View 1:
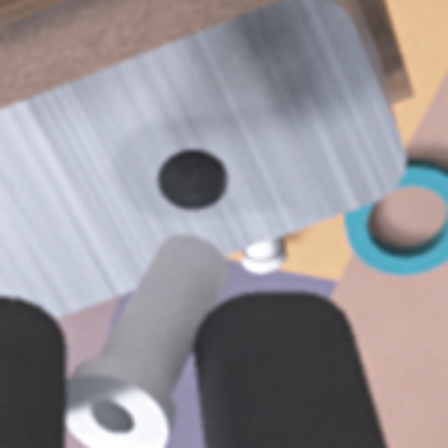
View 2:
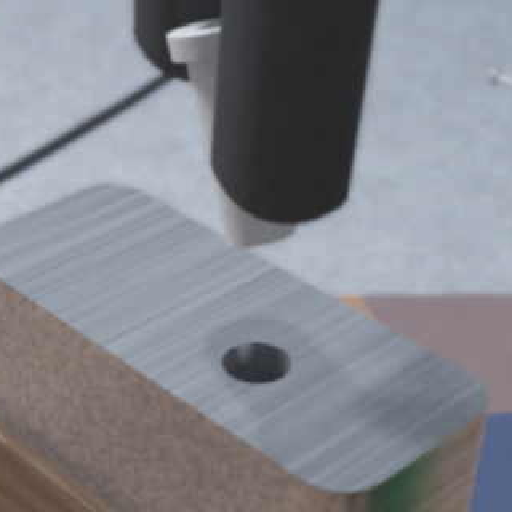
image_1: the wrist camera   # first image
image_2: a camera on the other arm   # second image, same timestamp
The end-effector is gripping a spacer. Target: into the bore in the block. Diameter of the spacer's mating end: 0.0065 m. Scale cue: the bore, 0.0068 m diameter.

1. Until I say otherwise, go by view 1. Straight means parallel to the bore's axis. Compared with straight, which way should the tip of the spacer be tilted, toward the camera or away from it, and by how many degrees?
Away from the camera, 7°
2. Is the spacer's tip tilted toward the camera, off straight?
Yes.
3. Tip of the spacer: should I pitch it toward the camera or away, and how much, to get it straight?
Away, 7°
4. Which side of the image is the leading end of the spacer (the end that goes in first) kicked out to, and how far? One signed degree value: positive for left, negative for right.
-19°
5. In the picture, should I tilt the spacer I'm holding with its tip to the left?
Yes
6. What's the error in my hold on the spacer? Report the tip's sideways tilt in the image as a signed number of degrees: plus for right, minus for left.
19°
